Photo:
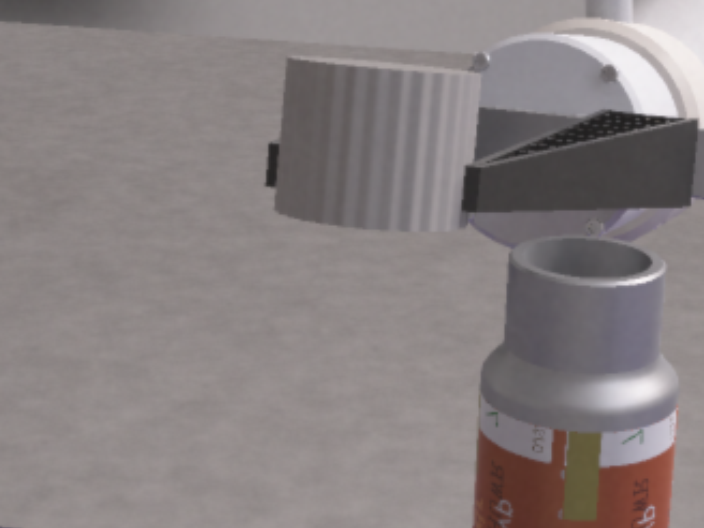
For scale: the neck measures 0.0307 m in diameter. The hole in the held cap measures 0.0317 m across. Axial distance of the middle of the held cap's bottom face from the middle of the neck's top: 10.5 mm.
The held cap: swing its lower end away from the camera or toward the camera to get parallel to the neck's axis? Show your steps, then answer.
If it were straight, the held cap would be seen about 74° from end-on
It's seen about 83° from end-on
Its back end leans 83 - 74 = 9° away from the camera, so its lower end points toward the camera
Answer: Away
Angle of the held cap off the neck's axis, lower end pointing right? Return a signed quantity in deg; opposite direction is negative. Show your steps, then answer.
Lower end at (371, 216)
20 mm back along its center line: (380, 108)
If it were straight, that would be at (374, 111)
The difference has a component of 4.8 px right
At about 5.47 px/mm, that's 4.8 / 5.47 = 0.9 mm
Its back end leans asin(0.9 / 20) = 3° that way, so its lower end points left
Answer: -3
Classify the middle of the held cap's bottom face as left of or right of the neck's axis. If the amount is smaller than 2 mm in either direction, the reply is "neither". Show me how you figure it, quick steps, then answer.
Lower end at (371, 216), neck at (587, 257)
Gap along the axis ≈ 10.5 mm
Pushed straight on, it lands at (369, 270)
Its miss has a component of 217.0 px left
Scale that way ≈ 5.26 px/mm
Offset = 217.0 / 5.26 = 41.3 mm
Answer: Left
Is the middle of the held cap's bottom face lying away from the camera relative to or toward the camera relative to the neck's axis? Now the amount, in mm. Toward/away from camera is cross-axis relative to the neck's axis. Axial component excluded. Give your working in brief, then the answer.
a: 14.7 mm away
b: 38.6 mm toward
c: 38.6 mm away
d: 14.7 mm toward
Lower end at (371, 216), neck at (587, 257)
Gap along the axis ≈ 10.5 mm
Pushed straight on, it lands at (369, 270)
Its miss has a component of 23.9 px toward the camera
Scale that way ≈ 1.63 px/mm
Offset = 23.9 / 1.63 = 14.7 mm
Answer: d
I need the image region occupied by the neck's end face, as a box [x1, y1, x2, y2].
[512, 235, 662, 282]
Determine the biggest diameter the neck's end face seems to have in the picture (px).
151 px
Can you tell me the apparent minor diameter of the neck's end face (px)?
46 px
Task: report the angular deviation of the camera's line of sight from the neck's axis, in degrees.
72°
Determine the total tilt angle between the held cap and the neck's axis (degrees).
10°
